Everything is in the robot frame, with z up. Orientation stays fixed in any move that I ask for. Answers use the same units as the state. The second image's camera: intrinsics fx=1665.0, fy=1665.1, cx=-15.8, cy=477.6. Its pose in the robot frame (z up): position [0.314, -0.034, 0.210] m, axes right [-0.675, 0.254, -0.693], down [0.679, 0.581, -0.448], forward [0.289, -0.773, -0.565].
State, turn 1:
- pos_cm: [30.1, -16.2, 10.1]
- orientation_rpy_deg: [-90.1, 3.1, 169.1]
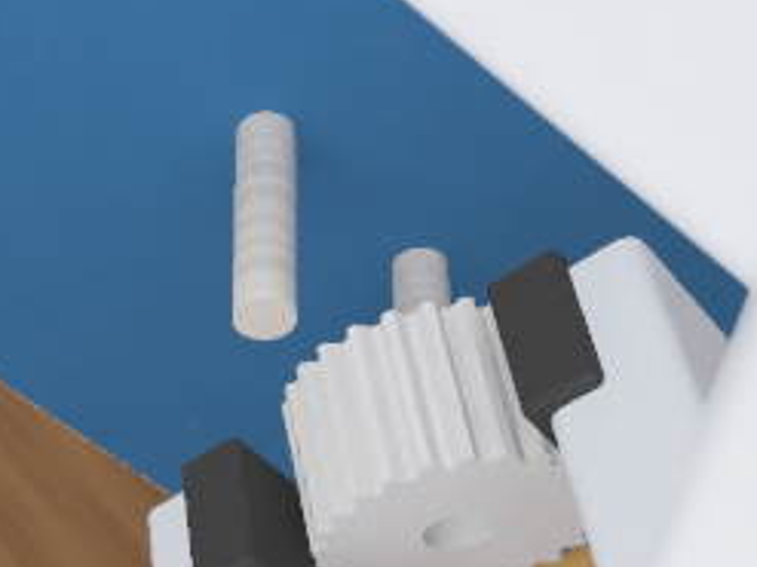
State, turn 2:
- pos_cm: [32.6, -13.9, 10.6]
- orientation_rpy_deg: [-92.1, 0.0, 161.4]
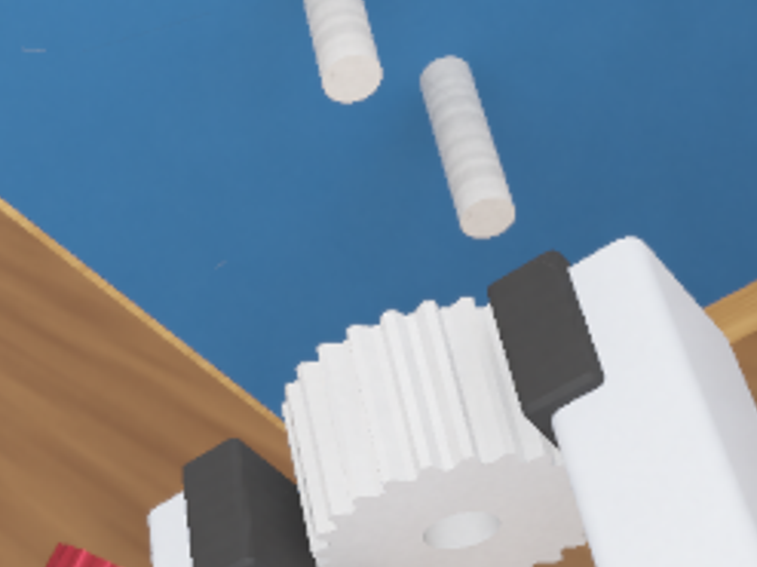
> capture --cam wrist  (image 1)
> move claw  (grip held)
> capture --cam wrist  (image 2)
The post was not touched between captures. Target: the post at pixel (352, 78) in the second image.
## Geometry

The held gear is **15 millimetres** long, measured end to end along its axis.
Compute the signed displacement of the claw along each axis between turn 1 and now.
[2.5, 2.3, 0.5]
